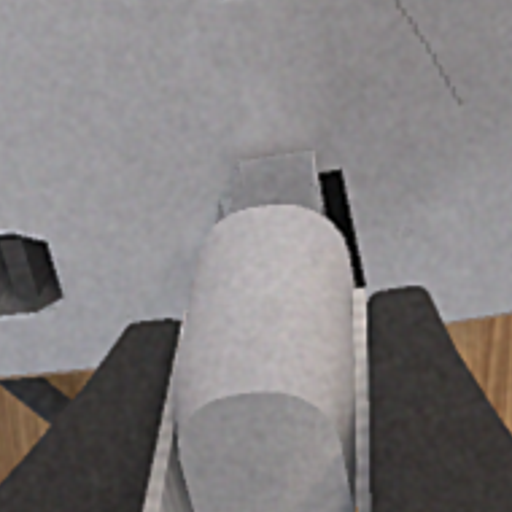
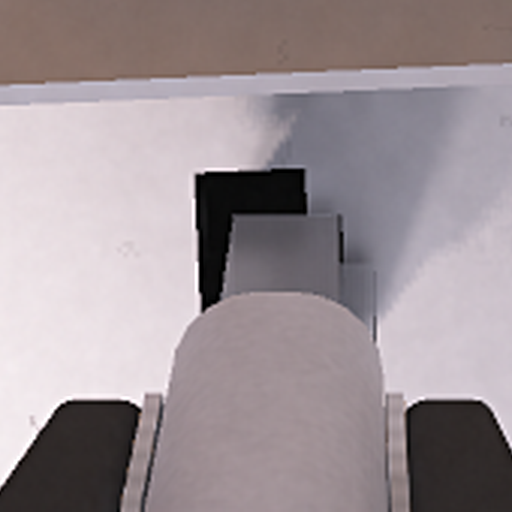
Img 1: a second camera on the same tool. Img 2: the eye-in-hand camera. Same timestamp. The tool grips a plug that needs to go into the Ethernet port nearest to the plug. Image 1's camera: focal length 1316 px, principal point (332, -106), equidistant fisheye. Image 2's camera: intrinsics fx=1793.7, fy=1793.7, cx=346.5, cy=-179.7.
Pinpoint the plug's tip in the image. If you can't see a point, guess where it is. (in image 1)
(287, 214)

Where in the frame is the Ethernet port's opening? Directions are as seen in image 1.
(315, 235)

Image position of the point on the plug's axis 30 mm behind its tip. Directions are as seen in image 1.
(273, 399)

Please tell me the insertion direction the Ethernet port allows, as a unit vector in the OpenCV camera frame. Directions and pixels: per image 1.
[0.04, -0.21, 0.98]

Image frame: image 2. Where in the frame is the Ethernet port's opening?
(253, 259)

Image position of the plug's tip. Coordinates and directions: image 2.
(287, 298)

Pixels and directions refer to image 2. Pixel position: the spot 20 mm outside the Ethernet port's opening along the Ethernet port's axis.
(251, 423)

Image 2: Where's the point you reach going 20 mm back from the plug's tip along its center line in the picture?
(274, 472)

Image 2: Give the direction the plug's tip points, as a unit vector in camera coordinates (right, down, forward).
[0.00, -0.19, 0.98]

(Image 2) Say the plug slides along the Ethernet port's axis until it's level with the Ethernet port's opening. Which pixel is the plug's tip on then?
(287, 296)

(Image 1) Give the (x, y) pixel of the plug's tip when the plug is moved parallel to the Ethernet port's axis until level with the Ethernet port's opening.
(287, 212)

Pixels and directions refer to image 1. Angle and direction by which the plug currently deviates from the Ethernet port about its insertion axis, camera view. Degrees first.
2° clockwise

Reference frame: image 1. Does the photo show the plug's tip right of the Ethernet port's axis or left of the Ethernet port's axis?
left

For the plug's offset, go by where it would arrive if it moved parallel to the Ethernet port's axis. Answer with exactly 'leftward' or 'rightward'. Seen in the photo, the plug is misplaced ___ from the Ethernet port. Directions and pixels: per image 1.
leftward

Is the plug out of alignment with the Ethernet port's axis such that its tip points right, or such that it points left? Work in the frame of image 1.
left

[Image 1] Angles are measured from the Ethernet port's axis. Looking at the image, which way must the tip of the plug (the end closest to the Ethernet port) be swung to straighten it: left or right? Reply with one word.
right

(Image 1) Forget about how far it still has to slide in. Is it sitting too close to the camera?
Yes

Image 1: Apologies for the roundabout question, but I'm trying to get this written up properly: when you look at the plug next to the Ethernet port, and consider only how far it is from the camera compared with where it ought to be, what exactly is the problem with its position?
It's too close to the camera

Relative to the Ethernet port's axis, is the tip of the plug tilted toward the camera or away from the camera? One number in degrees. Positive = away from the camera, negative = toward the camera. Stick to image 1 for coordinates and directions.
1

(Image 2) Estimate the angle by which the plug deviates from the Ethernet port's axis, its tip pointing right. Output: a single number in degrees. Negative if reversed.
3

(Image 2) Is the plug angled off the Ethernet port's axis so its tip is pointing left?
no

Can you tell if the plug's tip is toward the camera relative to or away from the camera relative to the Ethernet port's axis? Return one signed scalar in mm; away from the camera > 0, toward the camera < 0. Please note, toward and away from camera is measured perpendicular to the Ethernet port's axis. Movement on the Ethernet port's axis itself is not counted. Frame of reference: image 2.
2.5
